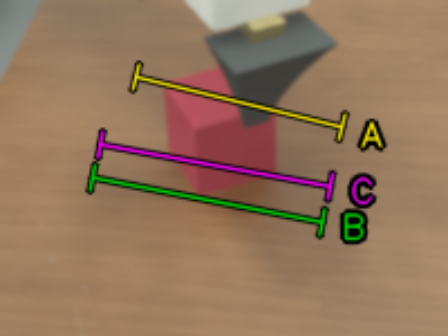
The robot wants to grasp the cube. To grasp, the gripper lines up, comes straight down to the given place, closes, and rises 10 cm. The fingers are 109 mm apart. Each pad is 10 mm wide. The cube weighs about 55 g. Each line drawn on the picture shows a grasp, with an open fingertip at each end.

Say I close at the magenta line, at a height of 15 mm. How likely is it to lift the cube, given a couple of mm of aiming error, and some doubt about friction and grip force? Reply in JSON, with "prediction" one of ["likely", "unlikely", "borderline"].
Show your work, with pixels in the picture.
Open fingertips: [100, 144] and [330, 186]
Way in: clear.
The fingers overlap it by 24 mm from their tips.
They meet a corner or a slope.
That's too steep for friction to hold.
Answer: {"prediction": "unlikely"}
